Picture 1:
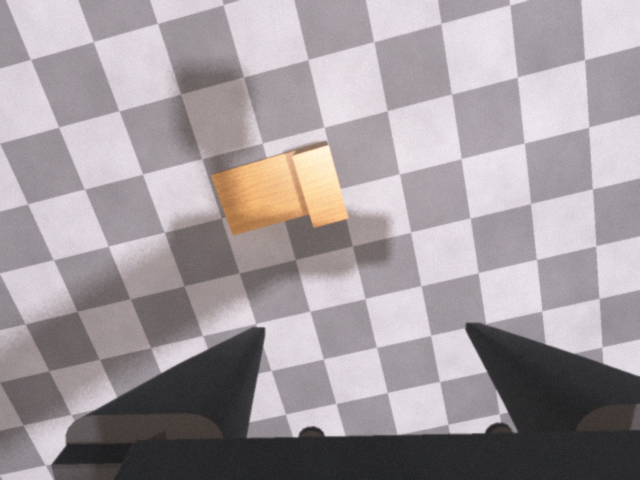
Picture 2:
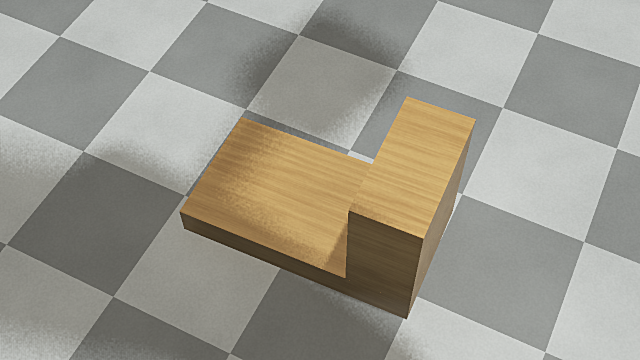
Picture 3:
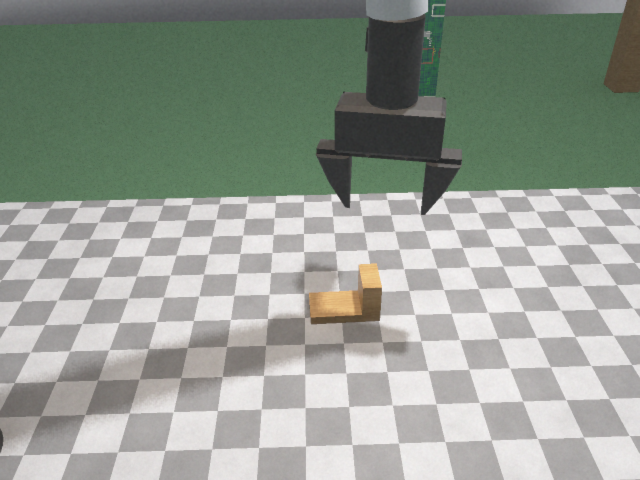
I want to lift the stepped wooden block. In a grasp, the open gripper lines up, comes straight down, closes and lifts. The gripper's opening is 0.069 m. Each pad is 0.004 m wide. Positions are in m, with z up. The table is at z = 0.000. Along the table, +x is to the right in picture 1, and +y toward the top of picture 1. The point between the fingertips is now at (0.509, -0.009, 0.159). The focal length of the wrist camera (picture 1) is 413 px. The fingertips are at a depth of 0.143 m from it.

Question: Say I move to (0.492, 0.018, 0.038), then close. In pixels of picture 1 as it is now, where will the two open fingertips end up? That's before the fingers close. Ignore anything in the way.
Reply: (260, 192) and (374, 190)

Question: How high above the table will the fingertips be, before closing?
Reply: 0.038 m

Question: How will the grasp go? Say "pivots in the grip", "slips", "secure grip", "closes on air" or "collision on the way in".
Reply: secure grip
